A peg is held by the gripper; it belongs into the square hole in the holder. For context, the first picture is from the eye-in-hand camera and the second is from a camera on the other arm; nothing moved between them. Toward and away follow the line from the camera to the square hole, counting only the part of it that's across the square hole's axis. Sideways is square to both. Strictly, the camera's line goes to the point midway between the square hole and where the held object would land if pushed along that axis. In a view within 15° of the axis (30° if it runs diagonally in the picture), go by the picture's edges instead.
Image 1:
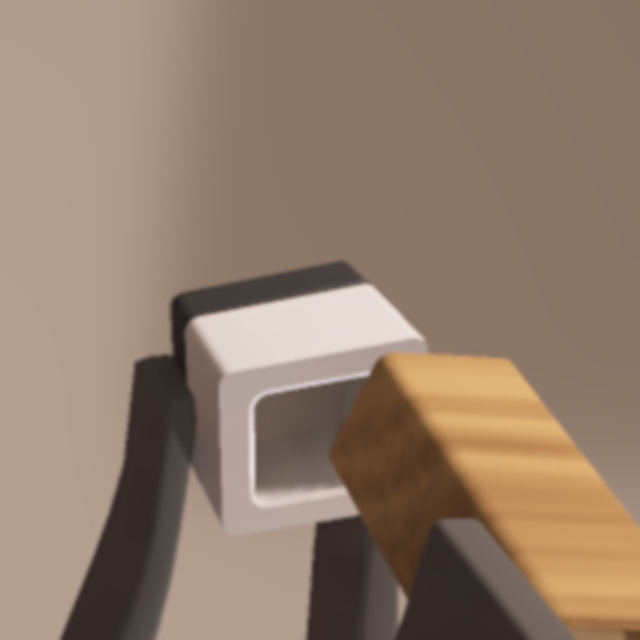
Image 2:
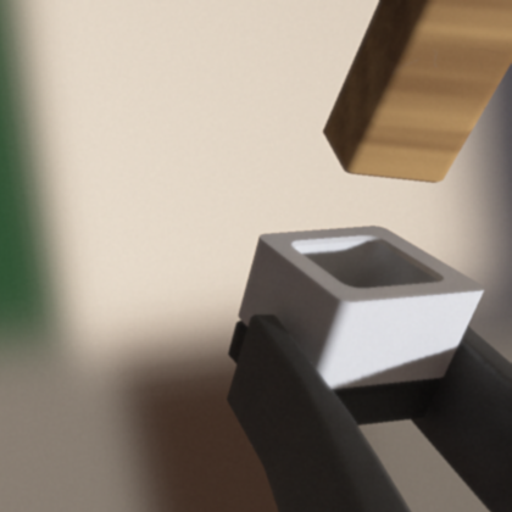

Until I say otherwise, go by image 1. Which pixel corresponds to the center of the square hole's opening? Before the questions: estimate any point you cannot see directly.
[320, 441]
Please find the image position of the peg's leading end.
[415, 409]
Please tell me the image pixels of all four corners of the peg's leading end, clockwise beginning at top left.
[381, 353], [507, 360], [446, 462], [329, 455]
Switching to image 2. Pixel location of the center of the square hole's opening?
[364, 260]
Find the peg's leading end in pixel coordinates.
[378, 157]
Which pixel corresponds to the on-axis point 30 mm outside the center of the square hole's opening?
[438, 54]
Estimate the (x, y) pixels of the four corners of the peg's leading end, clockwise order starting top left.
[323, 133], [409, 141], [439, 183], [345, 173]
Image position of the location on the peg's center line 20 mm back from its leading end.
[444, 25]
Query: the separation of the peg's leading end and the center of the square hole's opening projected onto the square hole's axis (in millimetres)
12.6 mm
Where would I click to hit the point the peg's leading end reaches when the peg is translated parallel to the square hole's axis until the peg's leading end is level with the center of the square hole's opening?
[353, 231]
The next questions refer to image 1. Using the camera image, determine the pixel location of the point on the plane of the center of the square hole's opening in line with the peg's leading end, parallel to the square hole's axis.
[370, 357]
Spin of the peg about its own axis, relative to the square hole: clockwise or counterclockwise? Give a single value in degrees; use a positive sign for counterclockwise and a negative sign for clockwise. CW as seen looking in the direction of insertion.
-18
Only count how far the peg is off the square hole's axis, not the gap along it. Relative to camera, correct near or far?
Far
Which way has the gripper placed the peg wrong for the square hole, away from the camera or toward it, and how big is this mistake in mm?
Toward the camera, 5.8 mm.
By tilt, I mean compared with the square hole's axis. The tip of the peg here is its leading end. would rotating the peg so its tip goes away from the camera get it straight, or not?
yes
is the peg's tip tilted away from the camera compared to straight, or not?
no
